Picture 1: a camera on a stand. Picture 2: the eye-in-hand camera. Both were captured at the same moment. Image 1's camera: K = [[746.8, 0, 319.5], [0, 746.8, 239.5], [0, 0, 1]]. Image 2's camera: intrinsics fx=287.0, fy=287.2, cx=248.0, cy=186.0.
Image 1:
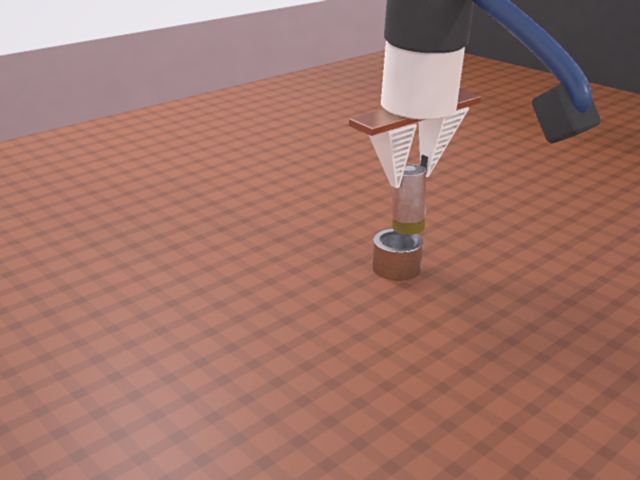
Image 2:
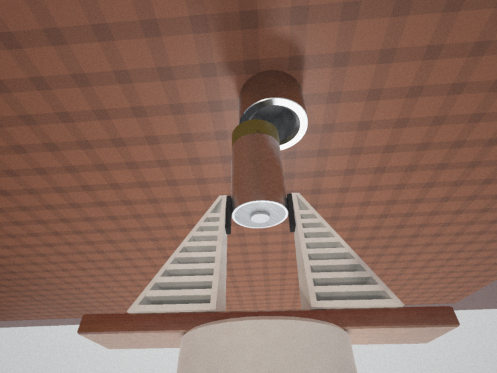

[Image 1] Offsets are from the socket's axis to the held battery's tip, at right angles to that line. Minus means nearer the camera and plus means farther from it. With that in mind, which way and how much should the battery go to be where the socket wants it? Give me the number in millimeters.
-7.8 mm

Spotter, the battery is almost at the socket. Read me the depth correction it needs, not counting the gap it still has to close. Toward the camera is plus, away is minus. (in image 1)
+7.8 mm

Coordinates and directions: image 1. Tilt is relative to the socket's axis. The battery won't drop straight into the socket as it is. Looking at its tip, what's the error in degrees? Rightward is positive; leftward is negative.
+3°

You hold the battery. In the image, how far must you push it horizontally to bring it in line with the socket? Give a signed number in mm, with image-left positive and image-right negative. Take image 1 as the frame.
+7.4 mm

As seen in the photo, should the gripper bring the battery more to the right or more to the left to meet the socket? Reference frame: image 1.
It should bring it more to the left.
